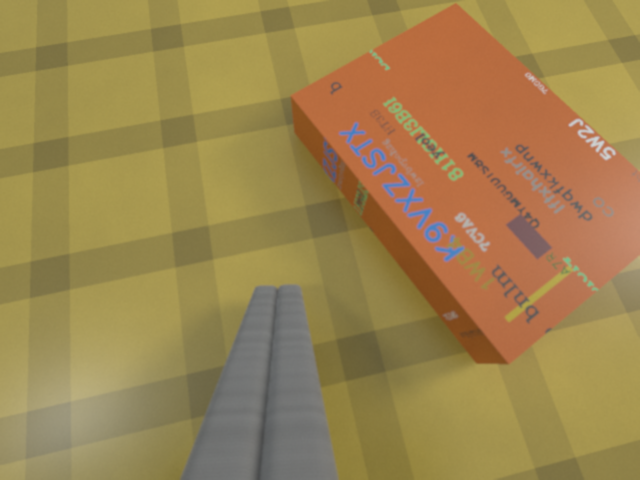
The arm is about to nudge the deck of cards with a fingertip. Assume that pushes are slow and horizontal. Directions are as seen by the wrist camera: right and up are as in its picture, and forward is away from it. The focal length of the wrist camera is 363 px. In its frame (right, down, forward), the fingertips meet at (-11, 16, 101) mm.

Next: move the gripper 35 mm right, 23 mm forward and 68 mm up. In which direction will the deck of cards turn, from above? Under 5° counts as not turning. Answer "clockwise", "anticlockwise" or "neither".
clockwise

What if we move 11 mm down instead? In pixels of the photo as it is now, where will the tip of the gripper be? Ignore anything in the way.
(277, 336)
